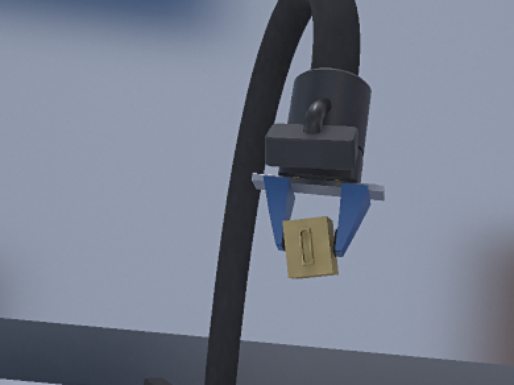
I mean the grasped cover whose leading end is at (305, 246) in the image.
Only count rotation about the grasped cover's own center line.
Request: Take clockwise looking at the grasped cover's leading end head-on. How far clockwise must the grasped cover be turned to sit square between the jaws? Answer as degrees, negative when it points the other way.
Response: +12
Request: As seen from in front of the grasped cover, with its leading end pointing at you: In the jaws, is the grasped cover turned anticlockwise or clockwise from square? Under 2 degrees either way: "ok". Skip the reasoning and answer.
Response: Anticlockwise
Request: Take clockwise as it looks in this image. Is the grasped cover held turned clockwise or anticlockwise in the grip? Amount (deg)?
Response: Anticlockwise, 12 degrees
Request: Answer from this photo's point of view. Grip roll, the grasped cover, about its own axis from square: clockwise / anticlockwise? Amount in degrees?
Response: Anticlockwise, 12 degrees
